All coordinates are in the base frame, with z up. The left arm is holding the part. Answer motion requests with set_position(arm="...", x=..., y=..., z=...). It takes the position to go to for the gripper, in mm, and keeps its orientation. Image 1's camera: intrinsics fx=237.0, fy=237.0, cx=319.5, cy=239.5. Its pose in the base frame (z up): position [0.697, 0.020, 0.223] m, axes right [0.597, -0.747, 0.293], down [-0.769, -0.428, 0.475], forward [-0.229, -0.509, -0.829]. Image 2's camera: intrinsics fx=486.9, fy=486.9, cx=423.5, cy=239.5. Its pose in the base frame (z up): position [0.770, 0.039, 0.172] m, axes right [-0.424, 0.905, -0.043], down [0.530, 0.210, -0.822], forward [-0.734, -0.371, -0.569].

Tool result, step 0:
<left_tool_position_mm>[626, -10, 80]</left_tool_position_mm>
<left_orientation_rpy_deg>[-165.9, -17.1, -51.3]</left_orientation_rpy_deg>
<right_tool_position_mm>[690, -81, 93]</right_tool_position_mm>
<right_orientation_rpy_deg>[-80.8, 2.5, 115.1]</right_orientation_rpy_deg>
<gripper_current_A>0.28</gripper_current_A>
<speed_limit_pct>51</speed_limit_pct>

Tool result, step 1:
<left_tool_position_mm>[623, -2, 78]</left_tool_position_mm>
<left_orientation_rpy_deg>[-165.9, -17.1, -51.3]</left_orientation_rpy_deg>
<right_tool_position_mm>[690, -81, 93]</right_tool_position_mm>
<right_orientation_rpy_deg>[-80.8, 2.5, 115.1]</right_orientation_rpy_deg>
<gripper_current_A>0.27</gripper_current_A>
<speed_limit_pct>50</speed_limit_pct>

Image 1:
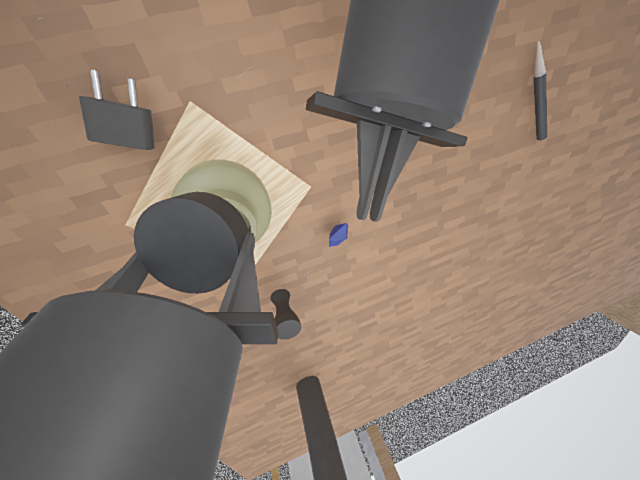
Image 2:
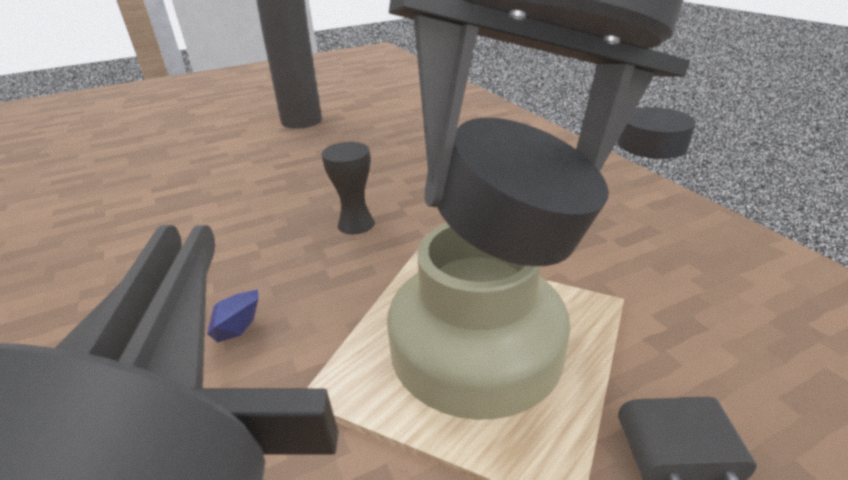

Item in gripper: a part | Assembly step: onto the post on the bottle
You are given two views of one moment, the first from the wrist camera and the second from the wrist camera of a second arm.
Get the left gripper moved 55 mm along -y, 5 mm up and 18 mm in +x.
set_position(arm="left", x=641, y=-57, z=83)

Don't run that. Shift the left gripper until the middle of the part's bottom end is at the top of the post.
set_position(arm="left", x=621, y=-13, z=58)

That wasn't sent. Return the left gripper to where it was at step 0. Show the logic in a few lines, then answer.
Now at [623, -2, 78]
Move by [3, -8, 2]
x: 623 + 3 = 626
y: -2 - 8 = -10
z: 78 + 2 = 80
Final answer: set_position(arm="left", x=626, y=-10, z=80)

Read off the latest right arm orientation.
[-80.8, 2.5, 115.1]
